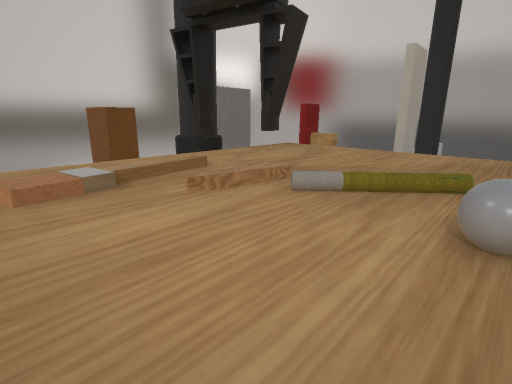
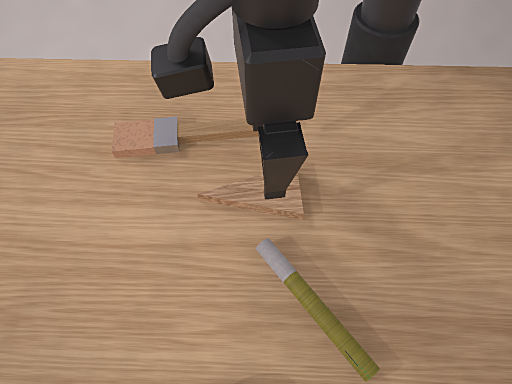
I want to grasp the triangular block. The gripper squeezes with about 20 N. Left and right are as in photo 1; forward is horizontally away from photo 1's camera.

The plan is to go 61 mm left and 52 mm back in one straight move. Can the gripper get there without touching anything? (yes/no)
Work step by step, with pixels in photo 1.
Path of the gripper's tip: [234, 129] to [151, 131]
Height above the table: 47 mm to 47 mm
Nothing is in the way.
Answer: yes
